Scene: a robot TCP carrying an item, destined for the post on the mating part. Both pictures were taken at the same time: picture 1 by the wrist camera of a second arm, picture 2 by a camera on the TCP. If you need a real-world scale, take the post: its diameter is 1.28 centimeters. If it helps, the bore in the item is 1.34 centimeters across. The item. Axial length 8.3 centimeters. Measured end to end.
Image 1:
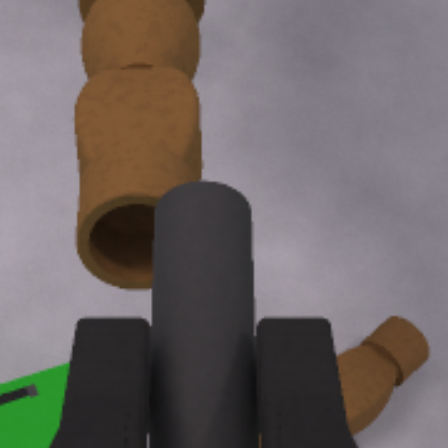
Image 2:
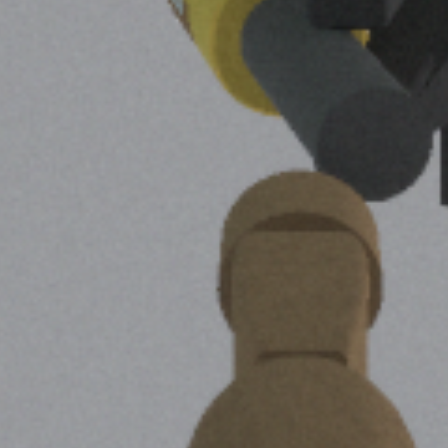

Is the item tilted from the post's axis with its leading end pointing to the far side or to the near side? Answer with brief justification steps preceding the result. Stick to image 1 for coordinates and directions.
Leading end at [136, 243]
50 mm back along its center line: [140, 64]
If it were straight, that would be at [146, 12]
The difference has a component of 47.8 px to the far side
At about 4.66 px/mm, that's 47.8 / 4.66 = 10.3 mm
Its tail end leans asin(10.3 / 50) = 12° that way, so its leading end points to the near side
So: near side
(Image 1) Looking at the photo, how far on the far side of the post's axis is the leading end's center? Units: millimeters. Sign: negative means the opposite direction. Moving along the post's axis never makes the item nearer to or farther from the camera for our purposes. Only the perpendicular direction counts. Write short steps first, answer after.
Image 1: leading end at [136, 243], post at [203, 214]
Image 2: leading end at [300, 243], post at [375, 145]
Let g be the gap along the axis, d the offset away from image 1's camera, and s the offset to the right in image 1
s ≈ -8.8 mm
In image 1 it looks -4.0 mm out along the axis: 0.74 g - 0.68 d - 0.02 s = -4.0
In image 2 it looks -13.0 mm across the axis (right is positive): -0.83 d + 0.56 s = -13.0
Solving: g = 3.3 mm, d = 9.7 mm
So: +9.7
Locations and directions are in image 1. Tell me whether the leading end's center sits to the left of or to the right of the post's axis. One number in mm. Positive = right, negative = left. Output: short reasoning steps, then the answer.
Leading end at [136, 243], post at [203, 214]
Gap along the axis ≈ 3.2 mm
Pushed straight on, it lands at [136, 261]
Its miss has a component of 65.8 px left
Scale that way ≈ 7.44 px/mm
Offset = 65.8 / 7.44 = 8.8 mm
So: -8.8
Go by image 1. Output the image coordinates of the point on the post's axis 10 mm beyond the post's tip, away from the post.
[202, 160]
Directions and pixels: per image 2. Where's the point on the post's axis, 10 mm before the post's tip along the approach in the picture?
[398, 172]
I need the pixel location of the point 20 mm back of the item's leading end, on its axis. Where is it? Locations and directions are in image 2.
[300, 317]
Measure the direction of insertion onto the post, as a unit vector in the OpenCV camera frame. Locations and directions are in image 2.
[-0.21, -0.37, 0.91]
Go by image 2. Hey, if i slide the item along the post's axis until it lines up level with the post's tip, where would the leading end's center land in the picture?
[293, 233]
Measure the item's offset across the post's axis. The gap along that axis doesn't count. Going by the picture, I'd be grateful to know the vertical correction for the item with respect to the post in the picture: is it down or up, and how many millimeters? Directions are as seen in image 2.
Up, 9.5 mm
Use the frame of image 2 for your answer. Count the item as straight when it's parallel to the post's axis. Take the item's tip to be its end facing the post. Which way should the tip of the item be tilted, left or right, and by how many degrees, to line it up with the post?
Left, 12 degrees
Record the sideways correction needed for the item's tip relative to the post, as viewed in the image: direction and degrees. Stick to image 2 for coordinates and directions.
Left, 12°
